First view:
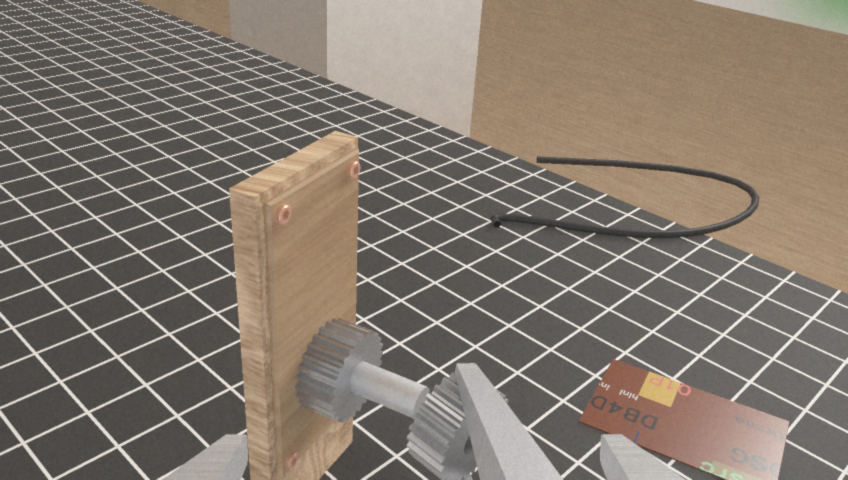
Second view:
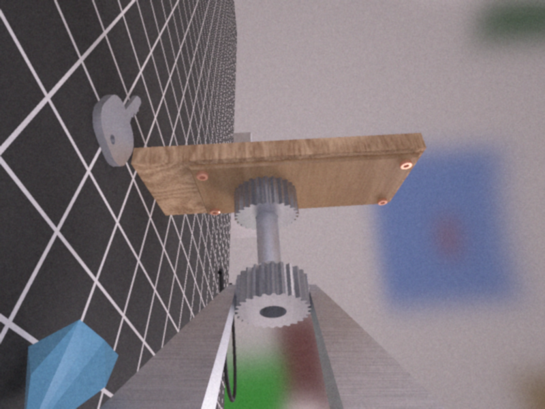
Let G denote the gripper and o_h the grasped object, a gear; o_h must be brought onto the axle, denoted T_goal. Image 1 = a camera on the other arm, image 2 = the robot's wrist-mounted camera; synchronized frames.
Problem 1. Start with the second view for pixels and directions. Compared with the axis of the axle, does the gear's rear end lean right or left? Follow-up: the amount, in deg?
1° left
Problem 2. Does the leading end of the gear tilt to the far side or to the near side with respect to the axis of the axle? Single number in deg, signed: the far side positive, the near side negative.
16
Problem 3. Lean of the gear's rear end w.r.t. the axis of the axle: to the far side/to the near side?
Near side
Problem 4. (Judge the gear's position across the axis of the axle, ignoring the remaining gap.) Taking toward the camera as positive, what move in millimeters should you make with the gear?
-1.5 mm
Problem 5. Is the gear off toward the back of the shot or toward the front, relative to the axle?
Toward the front
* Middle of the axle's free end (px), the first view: (421,403)
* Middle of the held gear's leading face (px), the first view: (442,414)
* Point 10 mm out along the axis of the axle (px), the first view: (447,413)
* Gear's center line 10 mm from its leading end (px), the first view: (464,430)
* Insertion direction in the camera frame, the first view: [-0.88, -0.28, 0.38]
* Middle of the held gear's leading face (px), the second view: (271,281)
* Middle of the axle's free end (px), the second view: (269,264)
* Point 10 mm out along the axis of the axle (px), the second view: (271,284)
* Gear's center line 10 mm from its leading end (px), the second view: (272,300)
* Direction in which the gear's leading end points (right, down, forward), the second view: [-0.04, -0.72, 0.69]
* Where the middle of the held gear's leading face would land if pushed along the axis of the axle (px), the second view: (270,263)
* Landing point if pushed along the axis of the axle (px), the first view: (419,404)
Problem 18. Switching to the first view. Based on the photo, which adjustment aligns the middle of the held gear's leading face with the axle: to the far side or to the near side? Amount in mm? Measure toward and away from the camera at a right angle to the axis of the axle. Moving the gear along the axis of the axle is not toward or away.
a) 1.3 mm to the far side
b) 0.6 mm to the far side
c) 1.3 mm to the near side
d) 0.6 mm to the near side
a
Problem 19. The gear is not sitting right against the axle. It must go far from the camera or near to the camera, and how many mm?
Far from the camera, by 1.3 mm.
